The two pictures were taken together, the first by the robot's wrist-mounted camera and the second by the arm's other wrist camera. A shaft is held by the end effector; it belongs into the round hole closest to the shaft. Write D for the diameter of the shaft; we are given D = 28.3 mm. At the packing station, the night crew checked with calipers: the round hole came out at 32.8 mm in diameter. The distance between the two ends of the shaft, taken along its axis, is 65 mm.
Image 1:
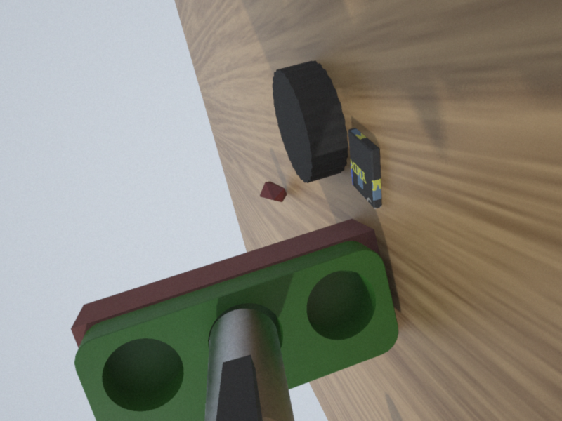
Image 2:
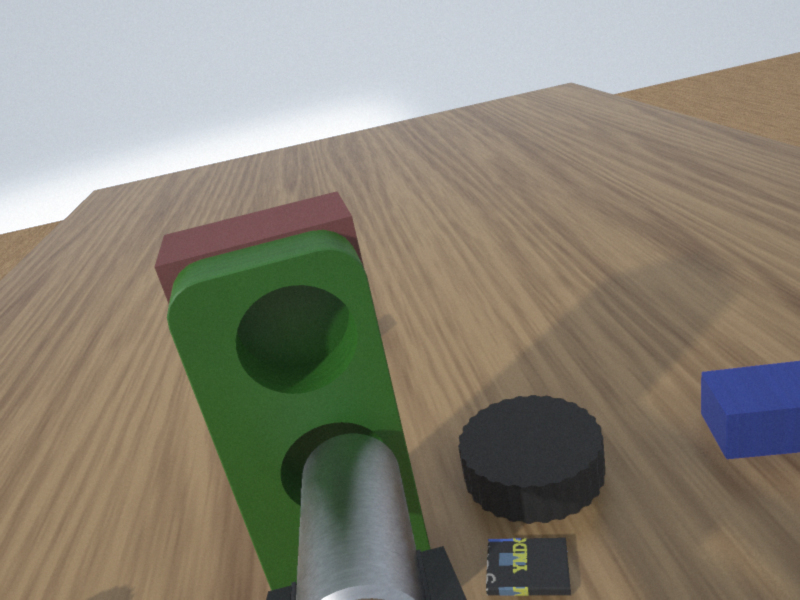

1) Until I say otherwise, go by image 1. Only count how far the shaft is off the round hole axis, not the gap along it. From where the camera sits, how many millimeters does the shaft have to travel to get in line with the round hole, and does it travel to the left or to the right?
0.7 mm, to the right
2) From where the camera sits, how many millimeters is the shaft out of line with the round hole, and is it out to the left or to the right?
0.7 mm, to the left
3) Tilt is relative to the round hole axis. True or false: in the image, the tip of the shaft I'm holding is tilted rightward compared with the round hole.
True
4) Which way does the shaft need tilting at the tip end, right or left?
Left
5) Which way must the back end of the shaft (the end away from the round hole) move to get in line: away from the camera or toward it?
Toward it
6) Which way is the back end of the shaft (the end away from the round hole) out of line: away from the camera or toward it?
Away from the camera
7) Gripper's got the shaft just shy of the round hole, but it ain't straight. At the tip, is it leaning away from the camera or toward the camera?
Toward
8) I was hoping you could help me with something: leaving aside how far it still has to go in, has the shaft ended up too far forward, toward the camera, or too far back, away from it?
forward
